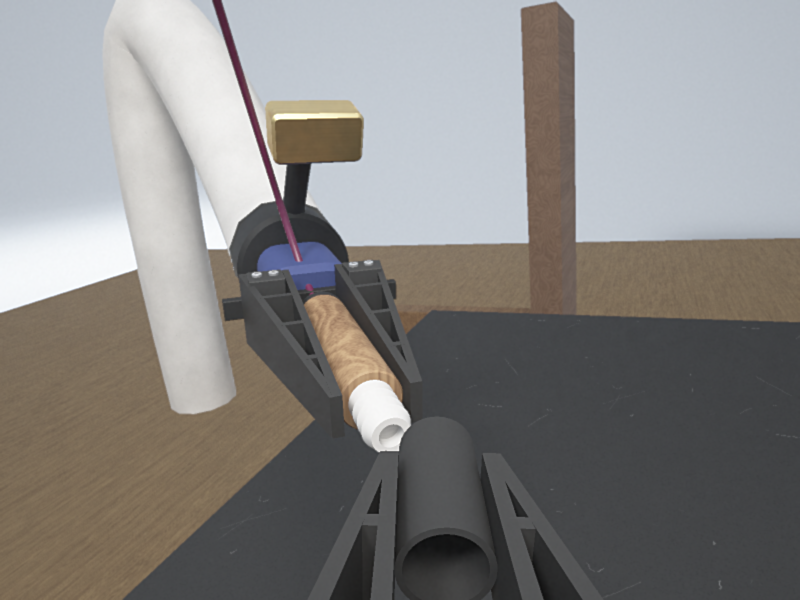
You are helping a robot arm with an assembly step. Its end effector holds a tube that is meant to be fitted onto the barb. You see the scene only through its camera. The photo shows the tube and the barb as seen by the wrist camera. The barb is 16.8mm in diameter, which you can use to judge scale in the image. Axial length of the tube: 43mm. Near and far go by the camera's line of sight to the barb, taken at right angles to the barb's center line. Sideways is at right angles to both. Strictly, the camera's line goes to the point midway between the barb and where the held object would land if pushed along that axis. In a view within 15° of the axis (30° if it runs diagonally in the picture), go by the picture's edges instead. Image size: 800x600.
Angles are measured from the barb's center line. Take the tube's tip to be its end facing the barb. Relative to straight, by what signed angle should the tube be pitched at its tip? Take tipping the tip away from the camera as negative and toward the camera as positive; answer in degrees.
+12°
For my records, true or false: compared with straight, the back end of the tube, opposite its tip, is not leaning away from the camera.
True
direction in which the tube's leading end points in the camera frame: [0.01, -0.30, 0.95]
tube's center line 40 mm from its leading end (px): x=444, y=558
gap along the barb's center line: 26 mm
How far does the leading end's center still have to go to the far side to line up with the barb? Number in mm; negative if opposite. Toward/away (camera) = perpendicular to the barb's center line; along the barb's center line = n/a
8
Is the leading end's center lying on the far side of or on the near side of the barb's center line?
near side
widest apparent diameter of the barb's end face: 42 px
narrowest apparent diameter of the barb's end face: 33 px
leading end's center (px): x=436, y=449
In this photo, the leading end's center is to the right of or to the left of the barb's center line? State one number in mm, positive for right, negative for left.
9
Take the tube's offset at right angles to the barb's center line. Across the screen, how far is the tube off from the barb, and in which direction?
9 mm to the right
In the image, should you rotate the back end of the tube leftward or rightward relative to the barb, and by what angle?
Rightward, 16°
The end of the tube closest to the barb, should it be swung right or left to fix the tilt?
It should be swung left.
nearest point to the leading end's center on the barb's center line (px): x=420, y=486
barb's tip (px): x=391, y=435
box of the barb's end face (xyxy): [371, 417, 410, 453]
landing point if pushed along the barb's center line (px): x=404, y=403
